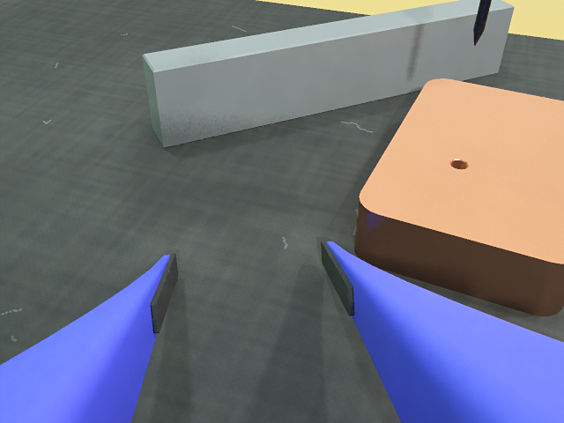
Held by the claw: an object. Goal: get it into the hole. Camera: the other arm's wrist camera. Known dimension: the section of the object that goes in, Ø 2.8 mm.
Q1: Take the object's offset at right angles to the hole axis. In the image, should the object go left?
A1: No
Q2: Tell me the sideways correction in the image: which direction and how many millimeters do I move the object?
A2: Right, 3 mm
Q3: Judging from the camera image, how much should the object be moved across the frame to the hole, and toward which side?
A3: 3 mm toward the right
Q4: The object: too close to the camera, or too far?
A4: Too far
